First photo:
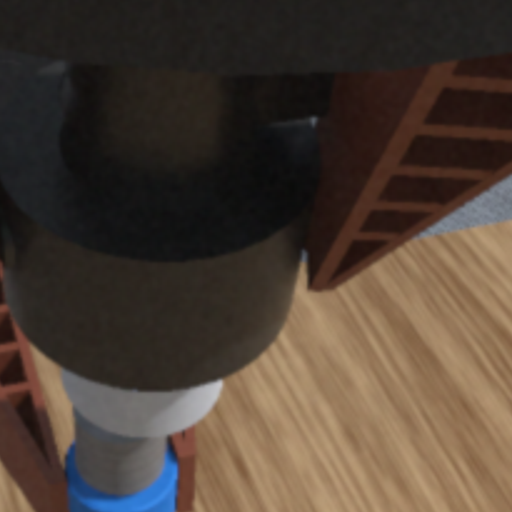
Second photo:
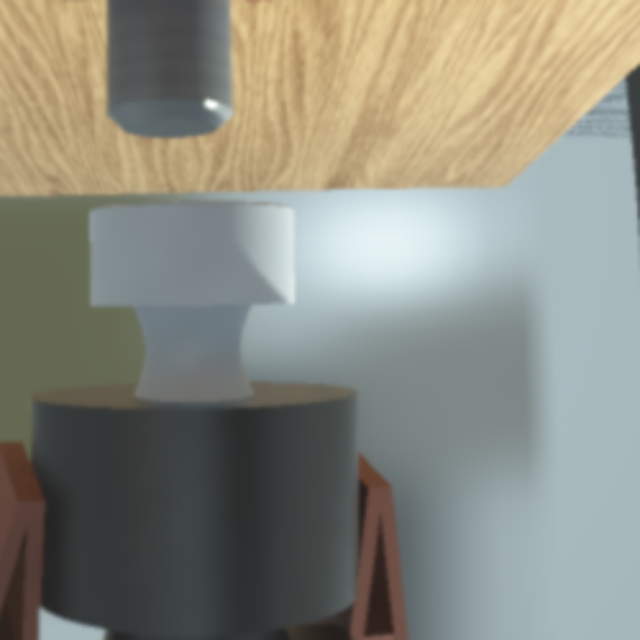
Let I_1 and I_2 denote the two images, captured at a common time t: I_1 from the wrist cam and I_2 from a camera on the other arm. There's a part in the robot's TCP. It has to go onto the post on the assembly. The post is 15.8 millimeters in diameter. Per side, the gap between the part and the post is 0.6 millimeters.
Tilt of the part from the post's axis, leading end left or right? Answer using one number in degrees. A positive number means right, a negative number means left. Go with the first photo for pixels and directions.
-2
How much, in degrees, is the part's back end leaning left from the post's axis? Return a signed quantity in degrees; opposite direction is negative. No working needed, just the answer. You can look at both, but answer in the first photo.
-2
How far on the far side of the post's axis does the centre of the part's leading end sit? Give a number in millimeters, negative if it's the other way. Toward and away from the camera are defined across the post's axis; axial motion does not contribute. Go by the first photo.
-2
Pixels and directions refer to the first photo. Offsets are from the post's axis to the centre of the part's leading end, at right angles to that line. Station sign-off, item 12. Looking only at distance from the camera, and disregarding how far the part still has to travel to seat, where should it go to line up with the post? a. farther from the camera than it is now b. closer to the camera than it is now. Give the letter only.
a
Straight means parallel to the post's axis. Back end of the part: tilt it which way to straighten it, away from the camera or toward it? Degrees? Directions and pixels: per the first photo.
Away from the camera, 3°
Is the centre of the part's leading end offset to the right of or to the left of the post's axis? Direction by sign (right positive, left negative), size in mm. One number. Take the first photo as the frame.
+3
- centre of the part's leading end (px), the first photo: (141, 370)
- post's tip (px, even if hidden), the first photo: (120, 397)
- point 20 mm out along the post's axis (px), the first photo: (120, 314)
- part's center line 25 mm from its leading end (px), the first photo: (149, 264)
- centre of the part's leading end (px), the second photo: (191, 209)
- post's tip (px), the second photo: (169, 129)
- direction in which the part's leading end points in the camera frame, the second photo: [-0.01, -1.00, 0.05]
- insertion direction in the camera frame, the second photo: [0.00, -0.99, 0.12]
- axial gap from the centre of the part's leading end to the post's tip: 10 mm
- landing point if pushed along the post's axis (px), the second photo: (190, 134)
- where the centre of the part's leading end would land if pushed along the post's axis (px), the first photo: (140, 408)
